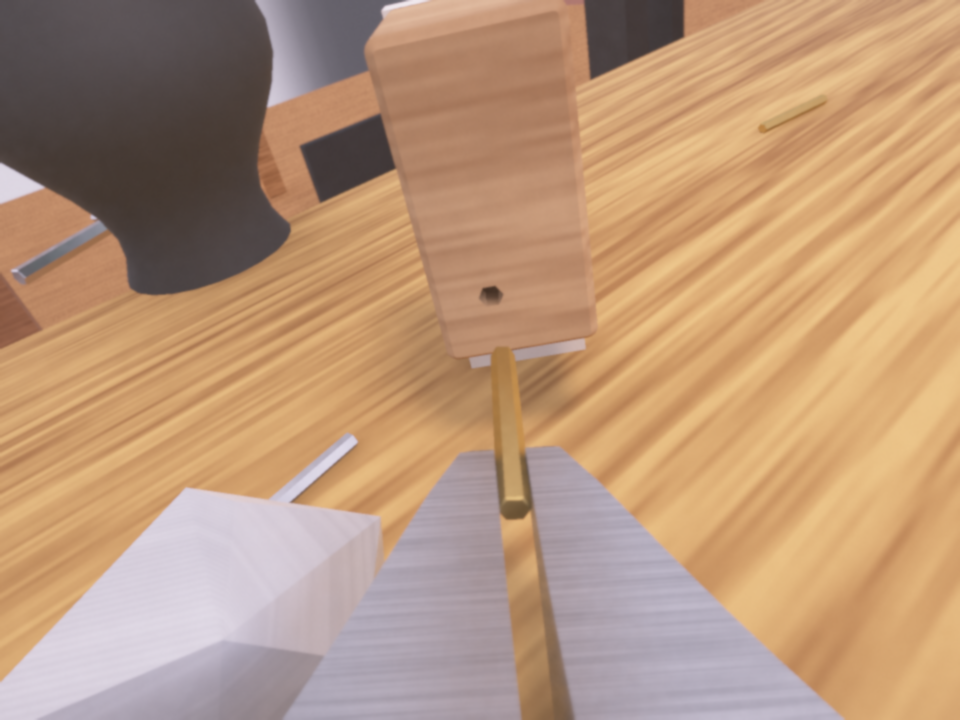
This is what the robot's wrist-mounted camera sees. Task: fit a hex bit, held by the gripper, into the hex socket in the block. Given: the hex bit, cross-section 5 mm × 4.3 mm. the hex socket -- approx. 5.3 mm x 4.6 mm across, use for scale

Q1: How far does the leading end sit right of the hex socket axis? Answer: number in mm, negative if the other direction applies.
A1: +1.3
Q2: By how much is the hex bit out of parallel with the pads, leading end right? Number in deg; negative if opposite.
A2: +2.0
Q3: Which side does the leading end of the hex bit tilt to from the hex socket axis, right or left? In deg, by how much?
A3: Right, 0.4°
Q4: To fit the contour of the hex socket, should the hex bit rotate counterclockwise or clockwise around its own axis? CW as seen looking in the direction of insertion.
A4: Counterclockwise
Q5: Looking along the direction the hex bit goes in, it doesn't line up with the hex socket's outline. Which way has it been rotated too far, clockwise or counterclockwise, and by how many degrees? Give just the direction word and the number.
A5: clockwise 8.5
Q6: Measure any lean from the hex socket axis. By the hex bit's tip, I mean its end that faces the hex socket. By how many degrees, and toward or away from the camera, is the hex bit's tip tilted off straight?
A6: 6.6 degrees, away from the camera.
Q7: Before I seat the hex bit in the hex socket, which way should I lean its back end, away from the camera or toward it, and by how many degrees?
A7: Away from the camera, by 6.6 degrees.
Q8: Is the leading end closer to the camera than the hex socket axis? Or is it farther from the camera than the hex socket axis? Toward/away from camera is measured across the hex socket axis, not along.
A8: Farther
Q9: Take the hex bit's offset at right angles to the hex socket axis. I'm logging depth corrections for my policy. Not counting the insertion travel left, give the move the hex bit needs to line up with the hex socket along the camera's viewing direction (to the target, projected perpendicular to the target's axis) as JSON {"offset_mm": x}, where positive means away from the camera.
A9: {"offset_mm": -8.9}
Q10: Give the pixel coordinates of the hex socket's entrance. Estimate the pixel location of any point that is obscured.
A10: [491, 296]
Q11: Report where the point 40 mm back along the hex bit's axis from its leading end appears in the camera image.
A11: [513, 489]
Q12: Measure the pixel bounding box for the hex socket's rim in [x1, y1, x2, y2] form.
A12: [478, 285, 503, 306]
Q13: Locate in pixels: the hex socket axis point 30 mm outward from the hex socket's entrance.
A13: [497, 388]
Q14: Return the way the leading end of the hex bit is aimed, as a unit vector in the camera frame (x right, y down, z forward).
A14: [-0.01, -0.50, 0.87]
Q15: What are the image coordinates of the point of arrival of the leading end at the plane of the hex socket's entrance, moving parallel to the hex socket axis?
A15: [500, 331]
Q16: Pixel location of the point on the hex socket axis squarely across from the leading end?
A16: [492, 318]
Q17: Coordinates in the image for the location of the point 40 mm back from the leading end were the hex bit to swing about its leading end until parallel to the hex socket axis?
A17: [516, 511]
